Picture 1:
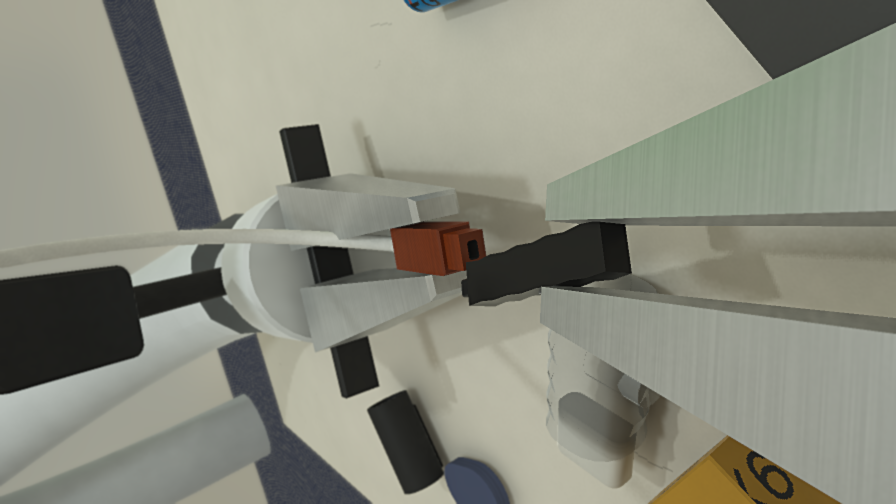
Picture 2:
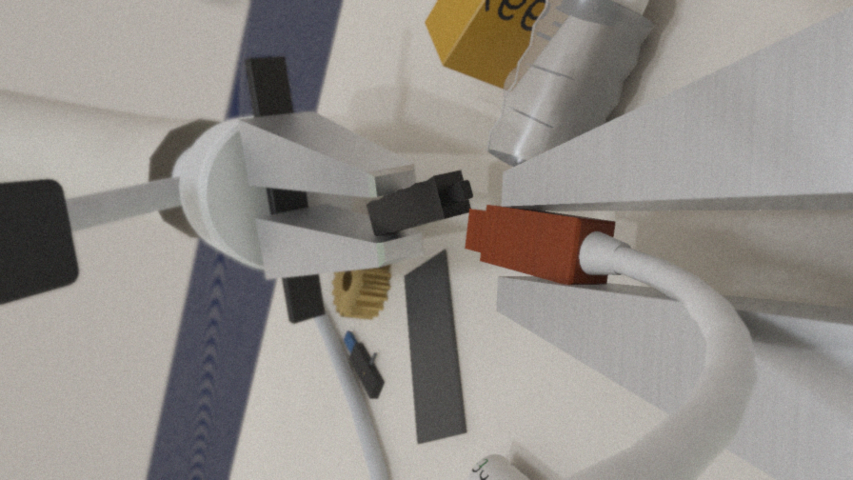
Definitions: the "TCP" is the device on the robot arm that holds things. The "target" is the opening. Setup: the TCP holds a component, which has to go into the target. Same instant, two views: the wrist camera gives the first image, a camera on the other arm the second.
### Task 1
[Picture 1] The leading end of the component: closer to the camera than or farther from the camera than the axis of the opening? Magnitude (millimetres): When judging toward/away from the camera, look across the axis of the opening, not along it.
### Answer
Closer, 1.3 mm
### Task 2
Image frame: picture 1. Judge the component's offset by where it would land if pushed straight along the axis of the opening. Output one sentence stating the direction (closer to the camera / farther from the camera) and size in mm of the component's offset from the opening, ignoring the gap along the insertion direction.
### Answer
The component is 1.3 mm closer to the camera.
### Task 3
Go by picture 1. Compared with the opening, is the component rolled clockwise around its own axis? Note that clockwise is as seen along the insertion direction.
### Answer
Yes
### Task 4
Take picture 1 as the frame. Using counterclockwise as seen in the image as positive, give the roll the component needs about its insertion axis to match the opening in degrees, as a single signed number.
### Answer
16
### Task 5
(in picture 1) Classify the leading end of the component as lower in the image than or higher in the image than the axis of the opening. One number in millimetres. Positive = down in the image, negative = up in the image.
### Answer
+9.5
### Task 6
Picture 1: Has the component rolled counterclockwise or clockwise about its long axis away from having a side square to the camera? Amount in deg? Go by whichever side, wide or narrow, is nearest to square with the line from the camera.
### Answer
Clockwise, 14°
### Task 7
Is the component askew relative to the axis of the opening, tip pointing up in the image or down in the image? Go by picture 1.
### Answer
Down
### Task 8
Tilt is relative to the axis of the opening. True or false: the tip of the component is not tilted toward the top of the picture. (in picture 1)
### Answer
True
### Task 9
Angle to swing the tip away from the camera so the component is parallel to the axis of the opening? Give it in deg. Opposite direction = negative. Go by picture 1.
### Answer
+1
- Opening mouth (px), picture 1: (473, 249)
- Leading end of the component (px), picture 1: (465, 288)
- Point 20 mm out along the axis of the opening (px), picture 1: (526, 253)
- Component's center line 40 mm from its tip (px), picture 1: (591, 253)
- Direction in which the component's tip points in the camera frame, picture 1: [-0.56, 0.22, 0.80]
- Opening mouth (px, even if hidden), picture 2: (479, 229)
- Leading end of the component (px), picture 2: (467, 189)
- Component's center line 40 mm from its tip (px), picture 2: (389, 214)
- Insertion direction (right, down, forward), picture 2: [0.55, 0.14, -0.82]
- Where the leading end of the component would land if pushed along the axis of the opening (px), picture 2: (469, 189)
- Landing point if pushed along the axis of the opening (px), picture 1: (464, 288)
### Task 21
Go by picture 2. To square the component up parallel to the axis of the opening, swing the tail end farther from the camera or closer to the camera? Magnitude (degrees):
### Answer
Closer, 7°
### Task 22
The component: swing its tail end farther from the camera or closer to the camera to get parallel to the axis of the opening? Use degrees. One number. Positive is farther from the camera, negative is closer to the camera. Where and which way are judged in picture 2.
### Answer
-7
